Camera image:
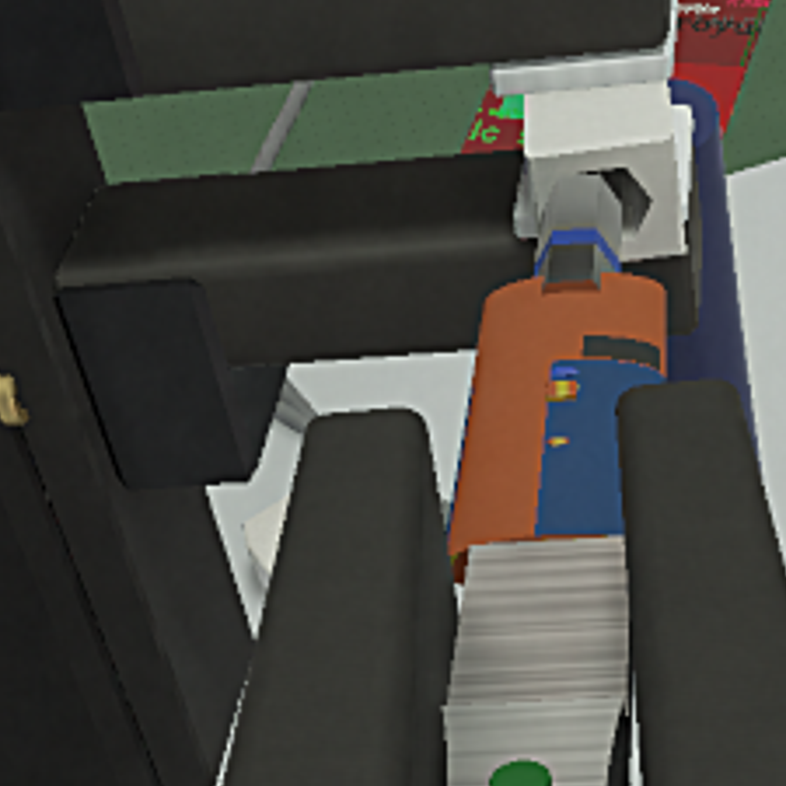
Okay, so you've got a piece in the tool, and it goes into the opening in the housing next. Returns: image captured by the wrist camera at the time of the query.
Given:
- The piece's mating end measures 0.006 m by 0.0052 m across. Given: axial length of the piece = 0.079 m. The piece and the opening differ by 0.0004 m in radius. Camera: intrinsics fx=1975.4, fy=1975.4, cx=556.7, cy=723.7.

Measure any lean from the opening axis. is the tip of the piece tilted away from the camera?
yes
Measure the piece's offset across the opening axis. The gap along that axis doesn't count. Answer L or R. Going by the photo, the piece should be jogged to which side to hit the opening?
R
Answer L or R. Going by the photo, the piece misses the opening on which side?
L
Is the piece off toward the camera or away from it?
toward
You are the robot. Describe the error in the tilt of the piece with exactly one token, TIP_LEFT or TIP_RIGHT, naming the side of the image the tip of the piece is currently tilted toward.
TIP_RIGHT
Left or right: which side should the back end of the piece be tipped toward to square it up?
Right
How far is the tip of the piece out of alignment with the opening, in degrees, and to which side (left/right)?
3 degrees, right
